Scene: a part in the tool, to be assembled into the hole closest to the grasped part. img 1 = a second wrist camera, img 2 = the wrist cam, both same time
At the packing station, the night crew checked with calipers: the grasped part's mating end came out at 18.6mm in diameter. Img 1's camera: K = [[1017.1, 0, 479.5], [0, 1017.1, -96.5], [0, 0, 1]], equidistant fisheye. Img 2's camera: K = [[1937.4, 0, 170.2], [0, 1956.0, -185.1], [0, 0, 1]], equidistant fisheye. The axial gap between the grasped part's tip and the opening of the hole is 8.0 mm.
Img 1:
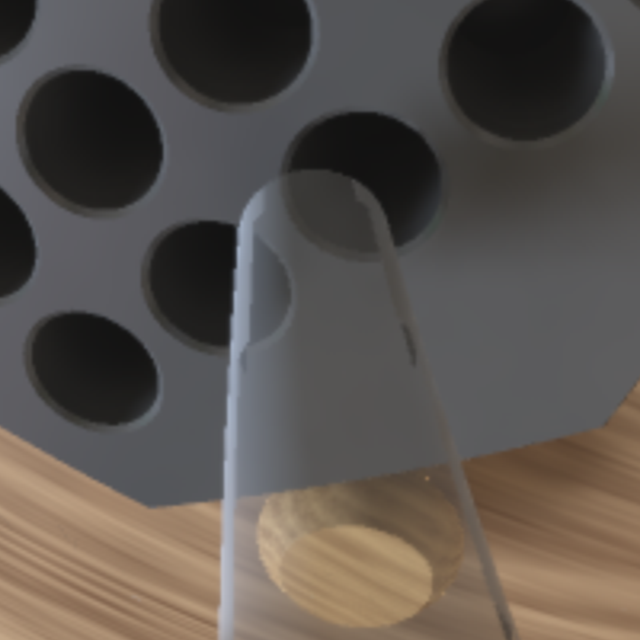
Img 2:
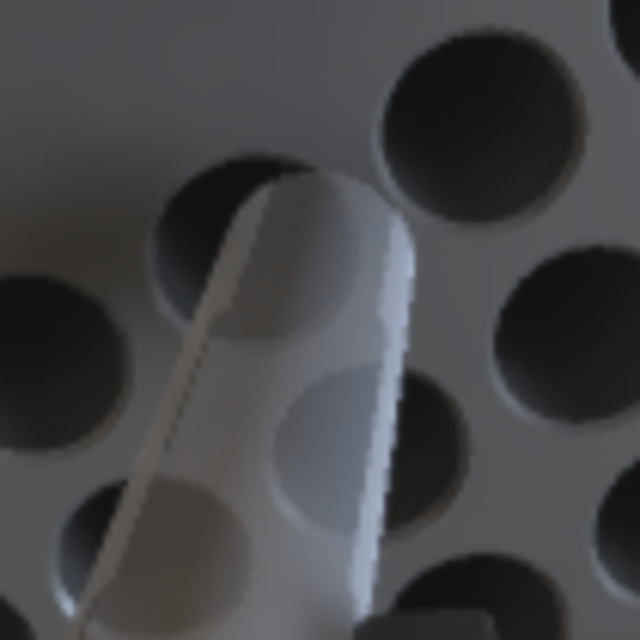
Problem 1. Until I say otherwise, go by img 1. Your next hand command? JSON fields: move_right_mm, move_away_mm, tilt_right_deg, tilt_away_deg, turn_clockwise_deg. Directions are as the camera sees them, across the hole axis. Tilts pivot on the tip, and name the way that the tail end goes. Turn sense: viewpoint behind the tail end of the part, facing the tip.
{"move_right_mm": 4.5, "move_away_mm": -4.9, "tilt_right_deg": -9, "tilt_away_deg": 5, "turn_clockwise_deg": 0}

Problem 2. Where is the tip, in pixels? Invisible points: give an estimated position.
(313, 236)

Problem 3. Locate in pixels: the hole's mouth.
(364, 186)

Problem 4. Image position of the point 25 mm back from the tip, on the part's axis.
(324, 331)

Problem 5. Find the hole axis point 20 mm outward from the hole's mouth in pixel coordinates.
(348, 255)

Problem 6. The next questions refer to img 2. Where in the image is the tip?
(319, 258)

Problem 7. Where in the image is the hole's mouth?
(252, 255)

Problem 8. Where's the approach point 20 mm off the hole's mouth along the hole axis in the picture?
(263, 330)

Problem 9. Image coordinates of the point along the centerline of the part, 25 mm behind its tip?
(293, 362)

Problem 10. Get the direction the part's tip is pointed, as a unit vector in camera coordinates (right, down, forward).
[0.16, -0.14, 0.98]

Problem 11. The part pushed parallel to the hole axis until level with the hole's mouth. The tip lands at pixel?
(312, 231)

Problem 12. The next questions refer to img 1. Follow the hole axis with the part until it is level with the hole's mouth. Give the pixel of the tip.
(321, 210)
